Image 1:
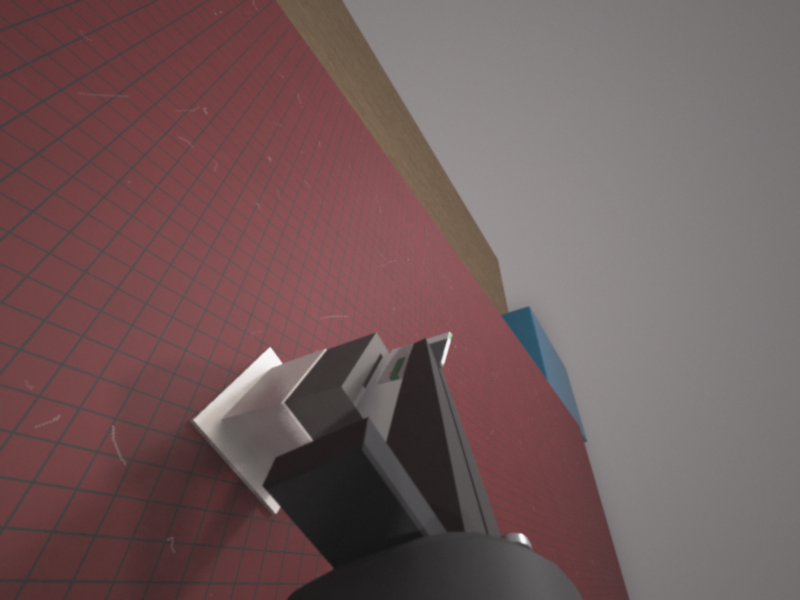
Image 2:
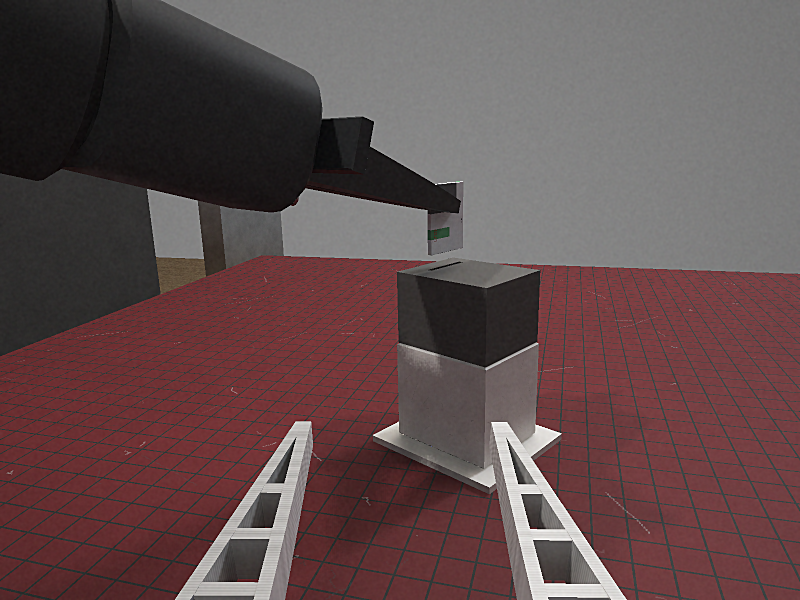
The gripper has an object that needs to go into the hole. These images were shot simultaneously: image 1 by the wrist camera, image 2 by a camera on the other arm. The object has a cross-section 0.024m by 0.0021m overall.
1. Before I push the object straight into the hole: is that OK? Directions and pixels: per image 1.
Yes. It's lined up and straight, so push it straight in.
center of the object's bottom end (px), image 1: (385, 366)
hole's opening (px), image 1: (373, 369)
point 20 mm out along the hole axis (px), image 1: (408, 359)
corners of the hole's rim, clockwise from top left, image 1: (380, 352), (383, 356), (365, 389), (362, 384)
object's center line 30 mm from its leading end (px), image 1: (442, 349)
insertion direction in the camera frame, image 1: [-0.83, 0.32, 0.45]
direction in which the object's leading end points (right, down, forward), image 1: [-0.83, 0.32, 0.45]
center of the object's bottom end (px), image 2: (445, 251)
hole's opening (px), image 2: (445, 266)
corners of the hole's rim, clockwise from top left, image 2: (427, 270), (459, 261), (463, 262), (431, 270)
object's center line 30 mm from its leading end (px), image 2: (445, 187)
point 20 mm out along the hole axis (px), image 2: (445, 224)
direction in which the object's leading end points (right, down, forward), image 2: [0.02, 0.97, 0.26]
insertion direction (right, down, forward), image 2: [0.02, 0.97, 0.26]
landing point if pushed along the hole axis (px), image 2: (445, 265)
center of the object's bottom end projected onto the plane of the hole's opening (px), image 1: (373, 369)
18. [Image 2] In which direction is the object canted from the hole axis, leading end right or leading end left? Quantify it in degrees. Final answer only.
0 deg
